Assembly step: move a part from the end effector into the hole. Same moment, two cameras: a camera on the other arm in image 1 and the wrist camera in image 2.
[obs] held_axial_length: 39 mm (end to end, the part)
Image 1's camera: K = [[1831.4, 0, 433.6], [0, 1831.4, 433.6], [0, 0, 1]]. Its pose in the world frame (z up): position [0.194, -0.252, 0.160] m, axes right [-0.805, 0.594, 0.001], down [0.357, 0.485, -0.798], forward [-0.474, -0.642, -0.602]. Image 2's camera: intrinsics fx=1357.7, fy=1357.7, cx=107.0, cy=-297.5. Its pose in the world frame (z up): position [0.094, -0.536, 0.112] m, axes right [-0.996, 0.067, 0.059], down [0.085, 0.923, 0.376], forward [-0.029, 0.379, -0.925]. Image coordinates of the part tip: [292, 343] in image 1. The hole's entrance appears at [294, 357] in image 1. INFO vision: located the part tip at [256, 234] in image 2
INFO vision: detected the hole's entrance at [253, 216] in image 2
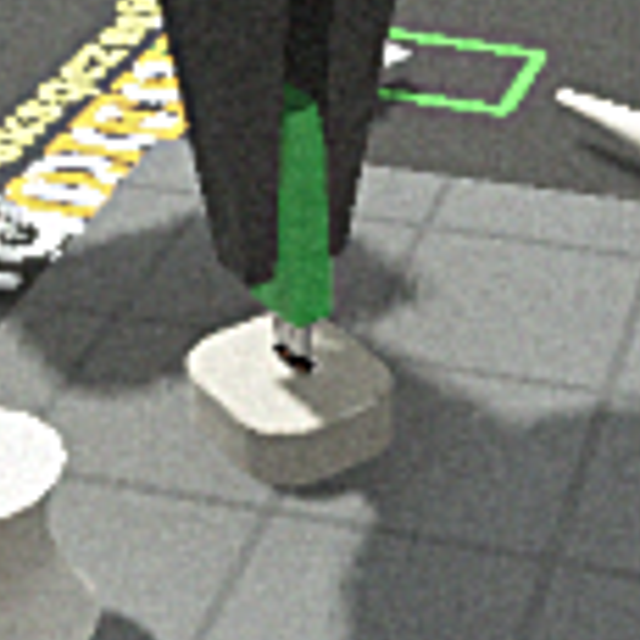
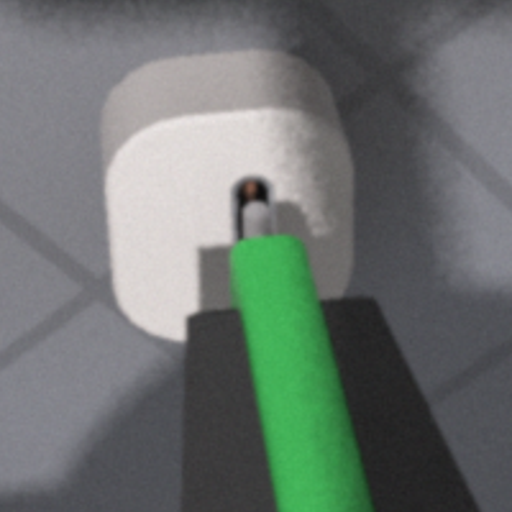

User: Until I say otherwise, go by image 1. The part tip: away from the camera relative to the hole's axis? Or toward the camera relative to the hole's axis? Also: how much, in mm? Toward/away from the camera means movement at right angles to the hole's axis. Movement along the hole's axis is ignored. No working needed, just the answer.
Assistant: Toward, 0.1 mm
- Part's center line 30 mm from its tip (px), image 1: [281, 158]
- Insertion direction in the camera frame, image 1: [0.00, 0.80, 0.60]
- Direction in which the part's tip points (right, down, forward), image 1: [0.00, 0.80, 0.60]
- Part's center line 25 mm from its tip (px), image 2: [306, 467]
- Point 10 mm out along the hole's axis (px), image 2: [270, 296]
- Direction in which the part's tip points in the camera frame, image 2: [-0.06, -0.37, 0.93]
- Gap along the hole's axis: 2.4 mm
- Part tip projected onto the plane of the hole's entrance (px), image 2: [252, 216]
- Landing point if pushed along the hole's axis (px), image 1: [293, 357]
